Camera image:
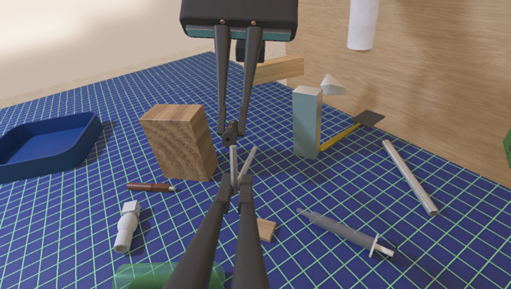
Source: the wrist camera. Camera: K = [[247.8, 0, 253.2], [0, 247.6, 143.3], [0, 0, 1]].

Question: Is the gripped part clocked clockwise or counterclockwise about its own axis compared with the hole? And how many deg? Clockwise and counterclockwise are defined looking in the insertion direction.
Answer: Can't tell exactly from this view: probably between 40° clockwise and 17° counterclockwise. A closer look or another angle would help.
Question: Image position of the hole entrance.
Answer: (227,139)
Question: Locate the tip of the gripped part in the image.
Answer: (254,148)
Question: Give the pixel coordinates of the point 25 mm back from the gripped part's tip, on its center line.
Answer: (250,158)
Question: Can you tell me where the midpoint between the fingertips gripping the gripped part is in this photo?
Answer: (237,179)
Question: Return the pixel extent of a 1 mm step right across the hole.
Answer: 1.0
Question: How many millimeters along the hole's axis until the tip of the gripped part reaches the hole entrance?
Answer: Unclear at this size: roughly 4 to 29 mm. A closer look would settle it.
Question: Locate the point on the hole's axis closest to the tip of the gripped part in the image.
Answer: (225,145)
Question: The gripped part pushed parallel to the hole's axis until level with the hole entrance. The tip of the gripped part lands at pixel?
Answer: (255,142)
